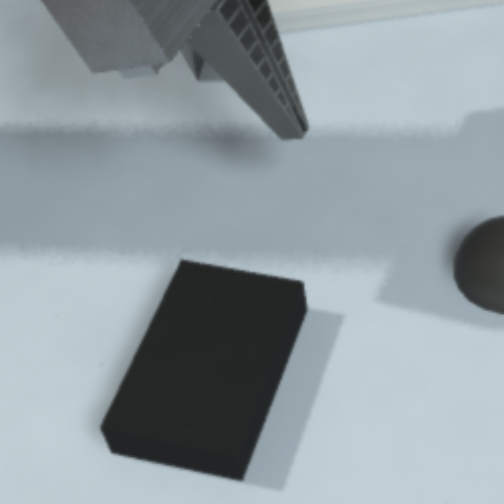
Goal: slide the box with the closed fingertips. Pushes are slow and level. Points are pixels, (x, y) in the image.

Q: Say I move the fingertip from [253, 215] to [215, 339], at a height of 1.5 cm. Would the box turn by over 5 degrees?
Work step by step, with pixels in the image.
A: In the image, it goes mostly down.
The center of mass is at [210, 364]. Projected to the push's height, it's at [208, 359].
The push's line passes through the center of mass.
Pushing down, through the center of mass, slides it with almost no turn.
Answer: No
